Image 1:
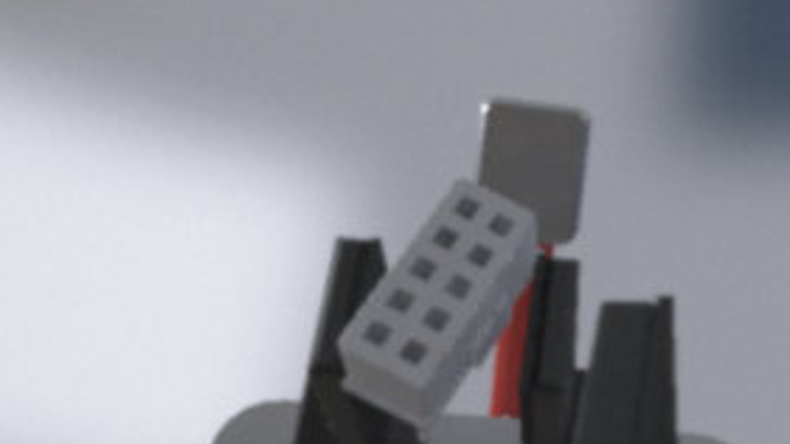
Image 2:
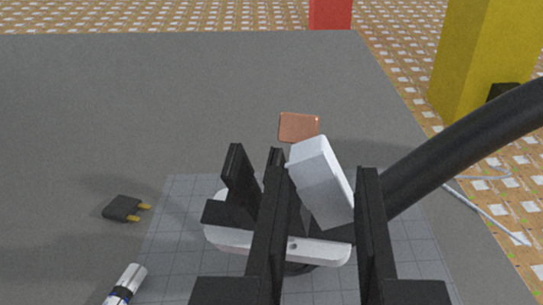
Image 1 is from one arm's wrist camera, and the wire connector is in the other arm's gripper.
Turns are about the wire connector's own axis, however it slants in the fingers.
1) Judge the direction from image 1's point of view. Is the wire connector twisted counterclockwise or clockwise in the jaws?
clockwise

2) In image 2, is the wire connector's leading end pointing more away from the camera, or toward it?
away
